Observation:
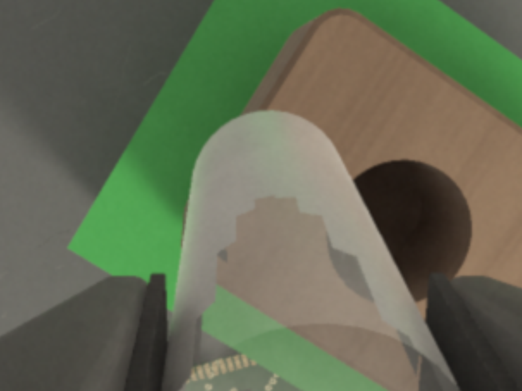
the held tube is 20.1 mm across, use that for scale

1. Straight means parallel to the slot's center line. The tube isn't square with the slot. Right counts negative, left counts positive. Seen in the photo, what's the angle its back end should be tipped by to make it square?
-2°
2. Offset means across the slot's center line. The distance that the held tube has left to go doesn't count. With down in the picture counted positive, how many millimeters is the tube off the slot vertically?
-8.3 mm
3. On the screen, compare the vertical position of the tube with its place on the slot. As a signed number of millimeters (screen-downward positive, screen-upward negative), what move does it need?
+8.3 mm
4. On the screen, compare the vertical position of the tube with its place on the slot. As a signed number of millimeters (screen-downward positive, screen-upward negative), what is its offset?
-8.3 mm
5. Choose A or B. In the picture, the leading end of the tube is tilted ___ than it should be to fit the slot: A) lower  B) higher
B
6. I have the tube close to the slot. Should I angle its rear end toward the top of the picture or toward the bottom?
Top
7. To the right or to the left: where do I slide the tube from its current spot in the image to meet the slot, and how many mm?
To the right, 20.7 mm
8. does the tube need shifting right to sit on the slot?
yes
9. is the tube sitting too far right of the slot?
no
